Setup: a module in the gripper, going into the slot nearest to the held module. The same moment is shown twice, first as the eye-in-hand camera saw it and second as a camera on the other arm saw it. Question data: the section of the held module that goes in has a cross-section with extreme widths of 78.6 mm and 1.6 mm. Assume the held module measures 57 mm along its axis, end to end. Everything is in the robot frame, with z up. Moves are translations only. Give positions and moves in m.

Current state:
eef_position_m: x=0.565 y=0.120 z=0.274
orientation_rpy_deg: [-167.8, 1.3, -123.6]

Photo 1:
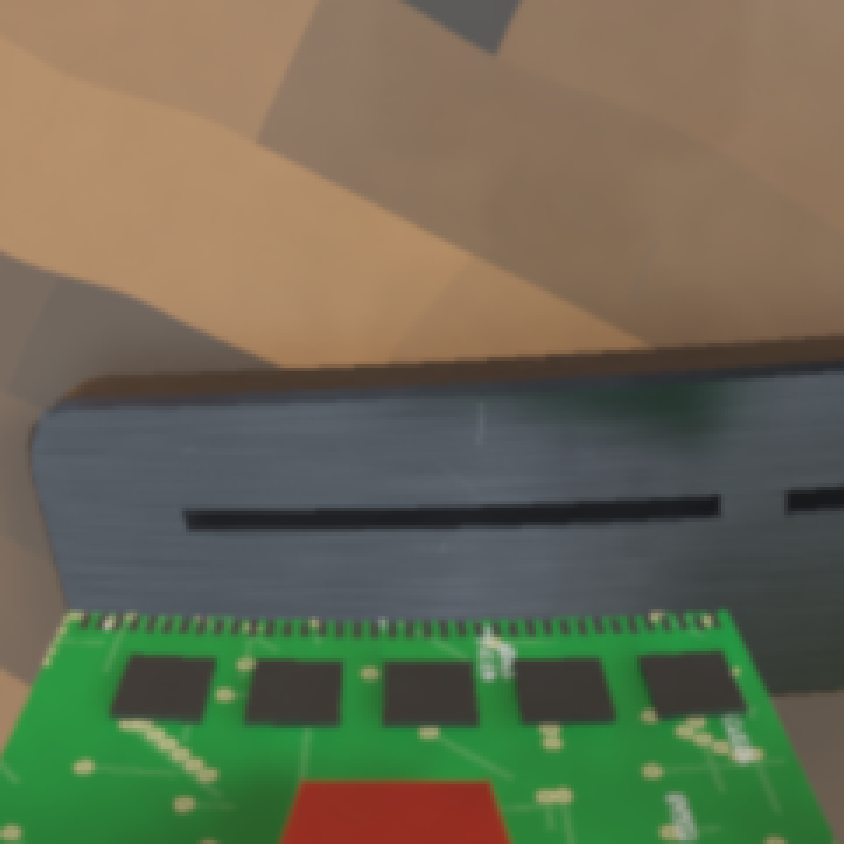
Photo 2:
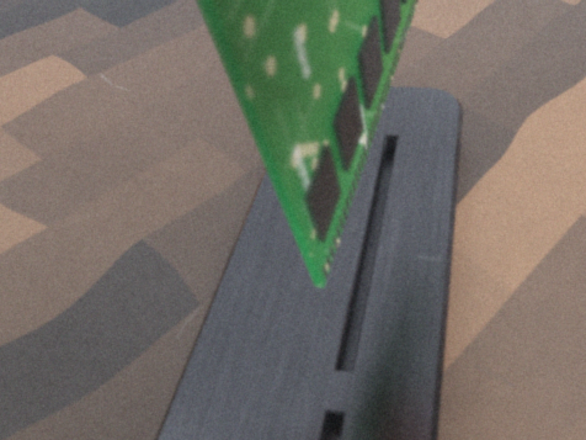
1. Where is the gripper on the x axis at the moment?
0.565 m
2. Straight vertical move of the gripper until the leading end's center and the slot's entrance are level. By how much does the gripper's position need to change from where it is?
x=0.000 y=0.000 z=-0.035
